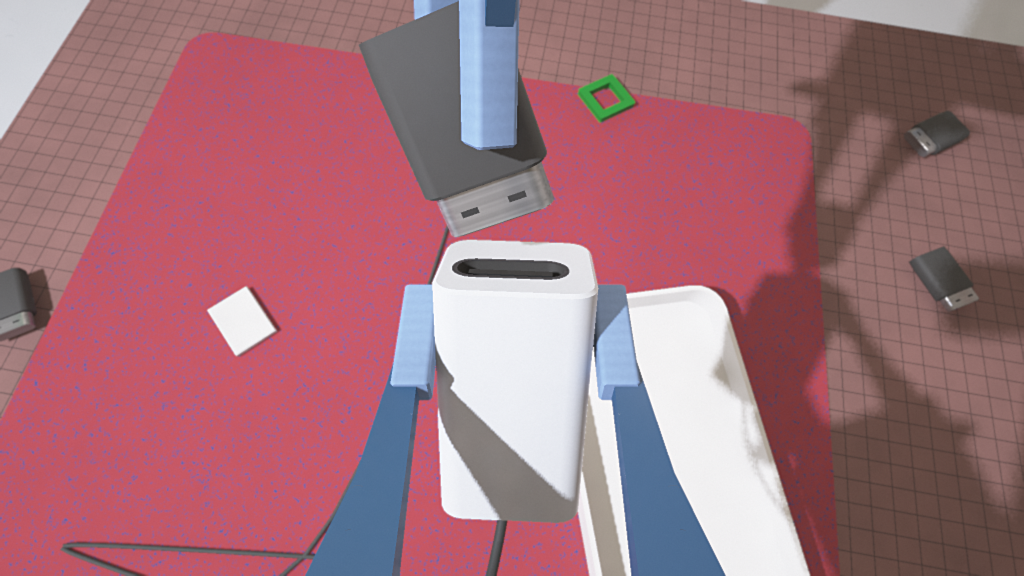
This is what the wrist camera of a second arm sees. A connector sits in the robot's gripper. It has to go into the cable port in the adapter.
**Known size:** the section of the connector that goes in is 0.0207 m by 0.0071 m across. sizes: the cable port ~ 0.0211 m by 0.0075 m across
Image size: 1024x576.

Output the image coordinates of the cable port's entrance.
[510, 268]

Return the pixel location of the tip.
[502, 217]

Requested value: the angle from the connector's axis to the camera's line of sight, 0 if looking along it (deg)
74 deg

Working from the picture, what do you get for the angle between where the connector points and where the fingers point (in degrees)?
22 deg

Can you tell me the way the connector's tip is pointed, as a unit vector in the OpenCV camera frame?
[0.35, 0.85, 0.40]

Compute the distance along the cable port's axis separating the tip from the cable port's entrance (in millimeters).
10.8 mm

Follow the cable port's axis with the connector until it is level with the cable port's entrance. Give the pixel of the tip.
[501, 270]

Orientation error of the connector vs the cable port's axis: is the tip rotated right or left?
Right

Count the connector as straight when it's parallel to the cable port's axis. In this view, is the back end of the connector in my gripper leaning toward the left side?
Yes

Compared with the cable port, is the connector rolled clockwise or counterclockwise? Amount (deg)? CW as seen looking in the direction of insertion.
Clockwise, 1 deg

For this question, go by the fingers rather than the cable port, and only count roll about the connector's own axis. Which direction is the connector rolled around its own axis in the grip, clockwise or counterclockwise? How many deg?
Clockwise, 29 deg

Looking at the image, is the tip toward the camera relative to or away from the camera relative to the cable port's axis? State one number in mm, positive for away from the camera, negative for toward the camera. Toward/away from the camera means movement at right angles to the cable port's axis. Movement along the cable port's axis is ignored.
-0.9
